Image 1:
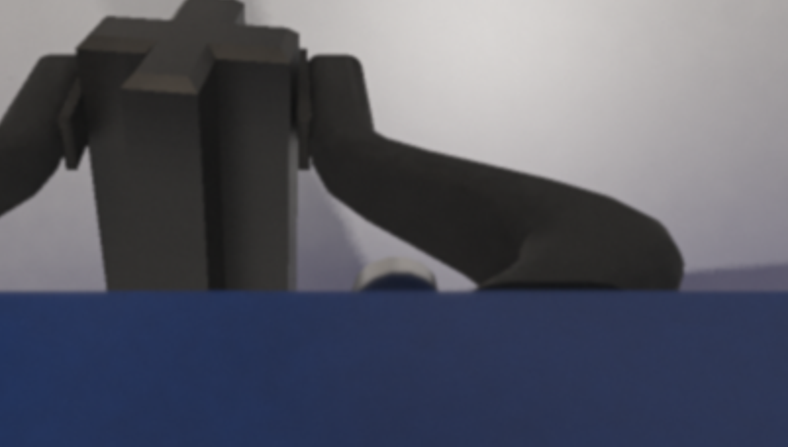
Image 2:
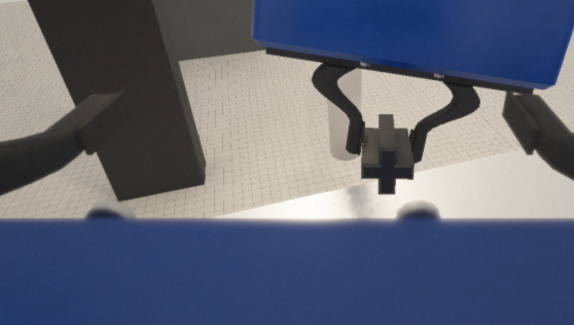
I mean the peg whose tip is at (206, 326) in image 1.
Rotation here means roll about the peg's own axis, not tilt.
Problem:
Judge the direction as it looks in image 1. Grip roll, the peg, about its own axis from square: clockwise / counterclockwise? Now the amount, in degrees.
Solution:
clockwise, 9 deg
